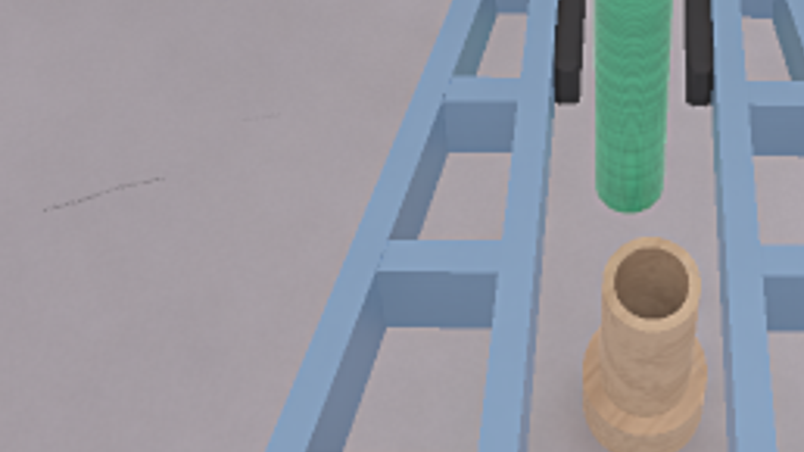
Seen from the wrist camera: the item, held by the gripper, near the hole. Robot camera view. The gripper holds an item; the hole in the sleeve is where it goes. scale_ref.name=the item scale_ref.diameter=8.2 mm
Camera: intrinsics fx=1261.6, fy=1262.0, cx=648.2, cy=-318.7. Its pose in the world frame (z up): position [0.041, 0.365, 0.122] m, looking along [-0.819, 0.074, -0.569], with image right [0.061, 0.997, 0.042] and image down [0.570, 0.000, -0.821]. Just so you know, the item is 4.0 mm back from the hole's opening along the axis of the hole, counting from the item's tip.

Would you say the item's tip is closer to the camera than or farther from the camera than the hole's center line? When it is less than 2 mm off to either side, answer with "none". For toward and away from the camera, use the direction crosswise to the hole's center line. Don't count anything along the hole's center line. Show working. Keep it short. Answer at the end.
Leading end at (629, 181), hole at (651, 282)
Gap along the axis ≈ 4.0 mm
Pushed straight in, it lands at (628, 201)
Its miss has a component of 79.2 px farther from the camera
Scale that way ≈ 8.01 px/mm
Offset = 79.2 / 8.01 = 9.9 mm
=> farther
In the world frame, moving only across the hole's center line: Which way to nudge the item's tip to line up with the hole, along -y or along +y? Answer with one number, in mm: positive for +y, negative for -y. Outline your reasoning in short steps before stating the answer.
Move right ≈ 3.3 mm, along [0.12, 0.99, 0.00]
Move farther from the camera ≈ -9.9 mm, along [-0.99, 0.12, 0.00]
y: 3.3 × 0.99 + -9.9 × 0.12 = 2.1 mm
=> 2.1
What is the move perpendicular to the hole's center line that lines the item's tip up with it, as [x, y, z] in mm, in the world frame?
[10.2, 2.2, 0.0]
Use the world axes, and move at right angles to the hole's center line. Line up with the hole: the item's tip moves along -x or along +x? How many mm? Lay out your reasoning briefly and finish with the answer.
Move right ≈ 3.3 mm, along [0.12, 0.99, 0.00]
Move farther from the camera ≈ -9.9 mm, along [-0.99, 0.12, 0.00]
x: 3.3 × 0.12 + -9.9 × -0.99 = 10.2 mm
=> +x, 10.2 mm
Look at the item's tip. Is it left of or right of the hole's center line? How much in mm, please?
left, 3.3 mm
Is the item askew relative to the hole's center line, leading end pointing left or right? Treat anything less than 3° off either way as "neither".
neither
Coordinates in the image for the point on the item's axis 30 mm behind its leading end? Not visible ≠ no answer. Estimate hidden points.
(633, 12)
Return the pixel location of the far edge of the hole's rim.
(653, 247)
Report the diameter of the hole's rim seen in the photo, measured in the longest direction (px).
76 px
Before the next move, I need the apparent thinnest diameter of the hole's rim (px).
72 px
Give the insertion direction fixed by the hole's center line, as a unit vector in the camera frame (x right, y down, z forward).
[-0.04, 0.82, 0.57]
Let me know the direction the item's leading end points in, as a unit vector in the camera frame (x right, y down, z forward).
[-0.02, 0.82, 0.58]
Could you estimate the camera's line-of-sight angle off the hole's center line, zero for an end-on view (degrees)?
30°
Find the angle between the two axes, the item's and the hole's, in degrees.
1°
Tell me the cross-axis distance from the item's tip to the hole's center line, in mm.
10.4 mm
